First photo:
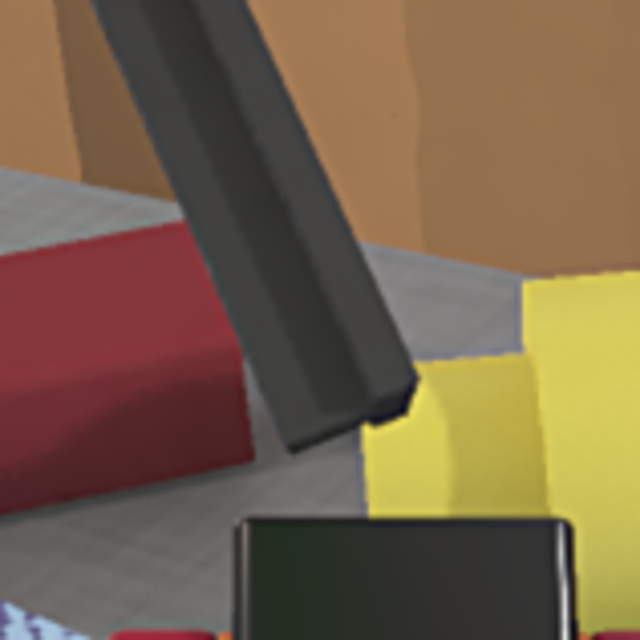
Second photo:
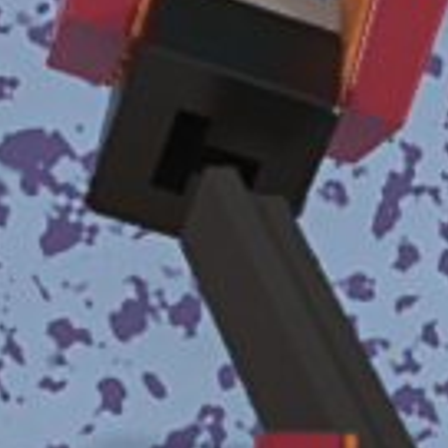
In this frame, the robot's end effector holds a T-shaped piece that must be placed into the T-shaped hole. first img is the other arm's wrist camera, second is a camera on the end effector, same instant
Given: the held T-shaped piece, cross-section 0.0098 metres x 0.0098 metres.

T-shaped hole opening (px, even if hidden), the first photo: (395, 544)
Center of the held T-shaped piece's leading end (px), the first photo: (353, 426)
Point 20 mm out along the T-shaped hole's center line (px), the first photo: (391, 268)
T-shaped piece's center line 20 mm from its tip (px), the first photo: (242, 177)
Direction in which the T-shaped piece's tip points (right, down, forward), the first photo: [0.40, 0.87, -0.28]
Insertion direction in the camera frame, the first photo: [0.00, 0.95, -0.32]
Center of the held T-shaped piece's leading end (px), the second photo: (234, 204)
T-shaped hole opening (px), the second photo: (210, 162)
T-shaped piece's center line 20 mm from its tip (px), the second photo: (301, 339)
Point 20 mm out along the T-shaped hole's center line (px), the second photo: (193, 276)
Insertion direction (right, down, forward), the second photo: [0.03, -0.52, 0.85]
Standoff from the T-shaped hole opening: 8 mm
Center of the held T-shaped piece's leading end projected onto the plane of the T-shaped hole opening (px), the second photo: (239, 161)
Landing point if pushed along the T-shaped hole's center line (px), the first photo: (355, 541)

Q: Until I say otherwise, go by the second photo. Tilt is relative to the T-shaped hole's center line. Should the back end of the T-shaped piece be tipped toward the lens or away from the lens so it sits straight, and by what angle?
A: Toward the lens, 4°

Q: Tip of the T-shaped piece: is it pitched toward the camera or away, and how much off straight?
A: Toward, 4°

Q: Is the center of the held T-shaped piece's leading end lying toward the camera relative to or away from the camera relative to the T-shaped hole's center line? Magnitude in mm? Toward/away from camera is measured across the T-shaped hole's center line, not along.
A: 1 mm toward

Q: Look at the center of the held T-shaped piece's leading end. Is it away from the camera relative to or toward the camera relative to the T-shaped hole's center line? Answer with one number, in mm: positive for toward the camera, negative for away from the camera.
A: 1

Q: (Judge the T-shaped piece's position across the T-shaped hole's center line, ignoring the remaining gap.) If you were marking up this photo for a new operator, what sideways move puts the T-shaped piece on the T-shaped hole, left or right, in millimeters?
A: Left, 3 mm

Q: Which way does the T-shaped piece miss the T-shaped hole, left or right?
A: right

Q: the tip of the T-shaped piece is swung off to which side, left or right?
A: left

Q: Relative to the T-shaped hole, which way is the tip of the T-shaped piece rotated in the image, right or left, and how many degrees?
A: Left, 23 degrees

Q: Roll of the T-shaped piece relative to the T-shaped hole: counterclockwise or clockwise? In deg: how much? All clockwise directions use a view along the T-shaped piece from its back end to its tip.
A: 1° counterclockwise

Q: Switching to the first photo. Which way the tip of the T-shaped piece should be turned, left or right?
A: It should be turned to the left.

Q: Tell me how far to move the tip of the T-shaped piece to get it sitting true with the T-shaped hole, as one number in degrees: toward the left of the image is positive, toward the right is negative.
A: 23°
